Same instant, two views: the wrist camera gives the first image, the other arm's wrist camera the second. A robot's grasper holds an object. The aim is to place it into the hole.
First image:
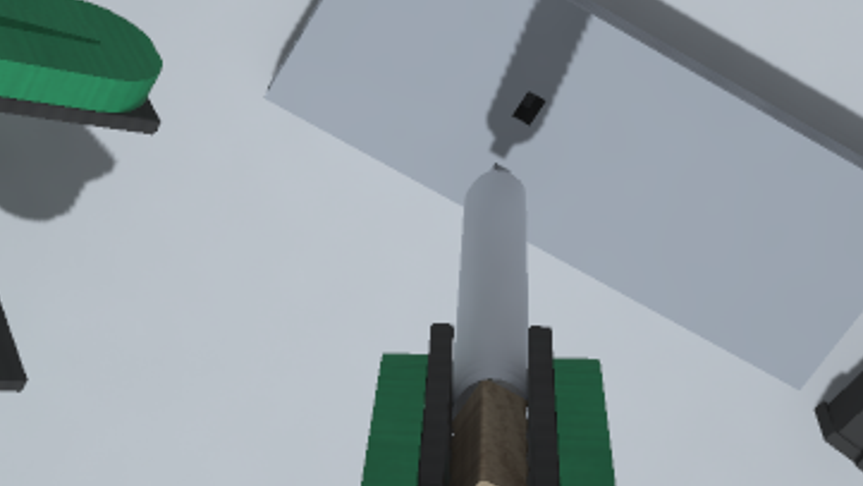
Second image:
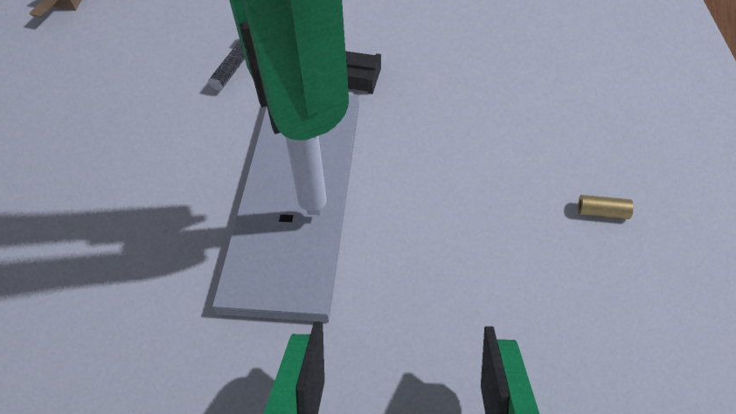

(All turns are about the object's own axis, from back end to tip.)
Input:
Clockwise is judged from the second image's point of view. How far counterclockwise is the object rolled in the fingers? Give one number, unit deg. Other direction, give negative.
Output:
-30
